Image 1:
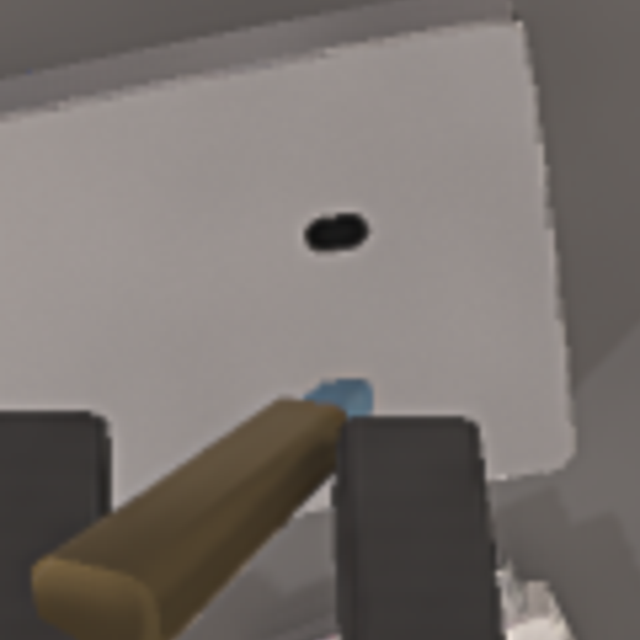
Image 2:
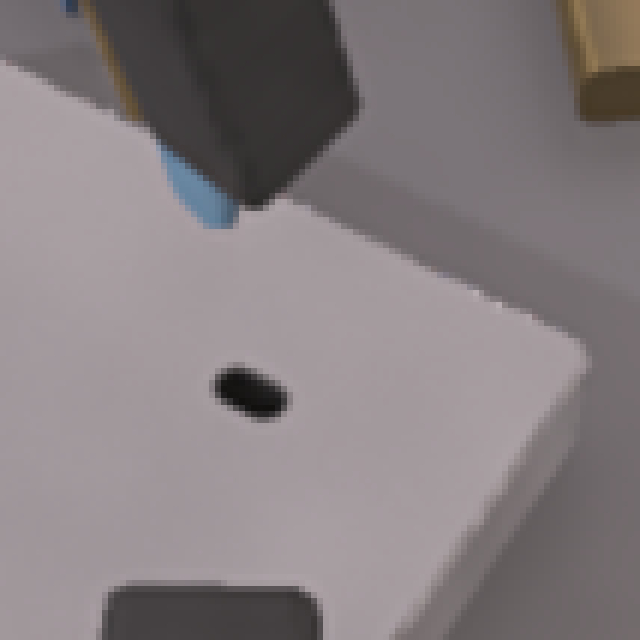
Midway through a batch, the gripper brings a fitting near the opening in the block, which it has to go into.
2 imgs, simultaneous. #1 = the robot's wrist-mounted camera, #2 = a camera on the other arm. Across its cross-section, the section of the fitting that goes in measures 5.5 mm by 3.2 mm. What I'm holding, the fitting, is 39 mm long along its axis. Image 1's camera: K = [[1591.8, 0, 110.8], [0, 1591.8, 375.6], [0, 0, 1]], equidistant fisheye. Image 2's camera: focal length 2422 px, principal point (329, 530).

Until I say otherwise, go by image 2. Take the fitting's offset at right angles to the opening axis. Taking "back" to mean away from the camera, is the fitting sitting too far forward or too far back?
too far forward
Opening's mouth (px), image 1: (336, 233)
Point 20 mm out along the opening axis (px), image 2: (246, 221)
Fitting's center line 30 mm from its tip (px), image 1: (169, 549)
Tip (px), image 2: (221, 224)
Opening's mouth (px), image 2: (250, 393)
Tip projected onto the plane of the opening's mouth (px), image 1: (342, 260)
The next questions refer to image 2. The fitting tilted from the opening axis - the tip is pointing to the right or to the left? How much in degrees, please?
Unclear from this view: probably between 6° right and 38° right. A closer look or another angle would help.
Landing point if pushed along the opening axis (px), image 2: (229, 420)
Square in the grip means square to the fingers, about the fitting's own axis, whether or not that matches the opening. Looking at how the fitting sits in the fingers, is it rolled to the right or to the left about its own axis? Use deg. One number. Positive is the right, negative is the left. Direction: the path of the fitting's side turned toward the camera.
8
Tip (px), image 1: (359, 387)
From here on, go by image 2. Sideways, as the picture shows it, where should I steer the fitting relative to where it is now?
Further right
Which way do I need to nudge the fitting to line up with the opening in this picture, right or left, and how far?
Right, 1.7 mm
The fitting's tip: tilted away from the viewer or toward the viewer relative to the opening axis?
Toward
